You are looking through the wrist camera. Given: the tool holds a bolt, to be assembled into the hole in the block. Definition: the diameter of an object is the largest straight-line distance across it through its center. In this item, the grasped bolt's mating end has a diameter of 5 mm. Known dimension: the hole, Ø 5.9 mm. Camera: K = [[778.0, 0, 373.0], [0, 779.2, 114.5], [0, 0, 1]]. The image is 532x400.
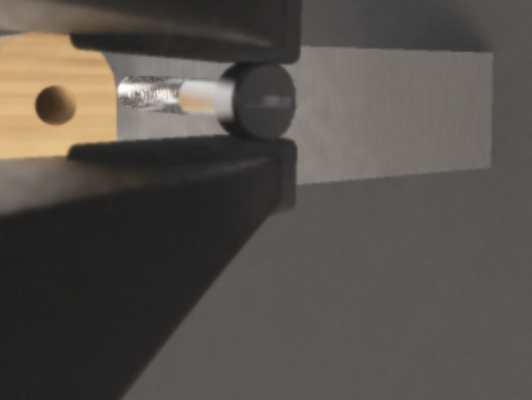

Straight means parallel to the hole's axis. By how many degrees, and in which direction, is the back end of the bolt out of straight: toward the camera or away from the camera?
7°, away from the camera
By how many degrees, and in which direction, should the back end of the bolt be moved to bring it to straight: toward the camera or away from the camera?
7°, toward the camera
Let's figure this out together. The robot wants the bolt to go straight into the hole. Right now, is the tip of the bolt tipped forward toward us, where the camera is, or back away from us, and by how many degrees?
Forward toward us, 7 degrees.
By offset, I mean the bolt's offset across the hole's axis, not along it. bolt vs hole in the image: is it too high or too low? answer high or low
high
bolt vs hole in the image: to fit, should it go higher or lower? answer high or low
low
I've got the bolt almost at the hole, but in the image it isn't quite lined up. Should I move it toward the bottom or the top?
bottom
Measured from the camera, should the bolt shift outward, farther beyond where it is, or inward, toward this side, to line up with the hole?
Inward
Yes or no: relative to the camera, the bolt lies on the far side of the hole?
Yes
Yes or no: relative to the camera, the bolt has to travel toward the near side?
Yes
